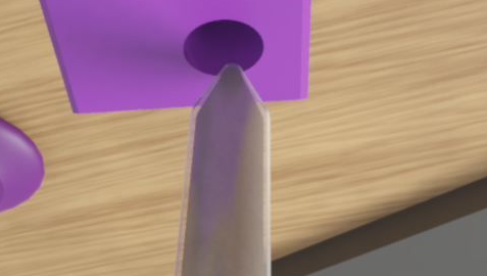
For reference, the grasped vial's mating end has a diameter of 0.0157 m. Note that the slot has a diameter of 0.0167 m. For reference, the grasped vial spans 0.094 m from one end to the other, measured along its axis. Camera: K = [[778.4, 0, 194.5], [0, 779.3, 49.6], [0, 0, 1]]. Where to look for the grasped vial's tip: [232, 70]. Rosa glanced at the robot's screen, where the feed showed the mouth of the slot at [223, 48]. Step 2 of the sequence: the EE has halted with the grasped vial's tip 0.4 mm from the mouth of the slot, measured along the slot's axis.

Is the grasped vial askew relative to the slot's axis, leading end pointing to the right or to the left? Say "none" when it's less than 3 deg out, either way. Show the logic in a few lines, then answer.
Leading end at [232, 70]
30 mm back along its center line: [226, 182]
If it were straight, that would be at [240, 190]
The difference has a component of 13.0 px to the left
At about 5.47 px/mm, that's 13.0 / 5.47 = 2.4 mm
Its back end leans asin(2.4 / 30) = 5° that way, so its leading end points to the right
Final answer: right
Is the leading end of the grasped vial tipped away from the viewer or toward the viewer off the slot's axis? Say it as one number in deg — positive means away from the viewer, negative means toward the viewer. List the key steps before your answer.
If it were straight, the grasped vial would be seen about 47° from end-on
It's seen about 43° from end-on
Its back end leans 47 - 43 = 4° toward the viewer, so its leading end points away from the viewer
Final answer: 4
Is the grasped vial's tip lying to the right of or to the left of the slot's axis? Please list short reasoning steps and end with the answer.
Leading end at [232, 70], slot at [223, 48]
Gap along the axis ≈ 0.4 mm
Pushed straight in, it lands at [232, 69]
Its miss has a component of 7.4 px to the right
Scale that way ≈ 4.8 px/mm
Offset = 7.4 / 4.8 = 1.5 mm
Final answer: right
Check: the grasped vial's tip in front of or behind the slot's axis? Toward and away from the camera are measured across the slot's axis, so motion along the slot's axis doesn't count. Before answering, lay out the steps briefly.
Leading end at [232, 70], slot at [223, 48]
Gap along the axis ≈ 0.4 mm
Pushed straight in, it lands at [232, 69]
Its miss has a component of 20.7 px away from the viewer
Scale that way ≈ 3.3 px/mm
Offset = 20.7 / 3.3 = 6.3 mm
Final answer: behind
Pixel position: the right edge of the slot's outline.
[263, 46]
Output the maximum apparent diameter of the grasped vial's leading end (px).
19
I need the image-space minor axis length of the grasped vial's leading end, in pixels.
14
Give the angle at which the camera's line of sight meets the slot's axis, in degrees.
46
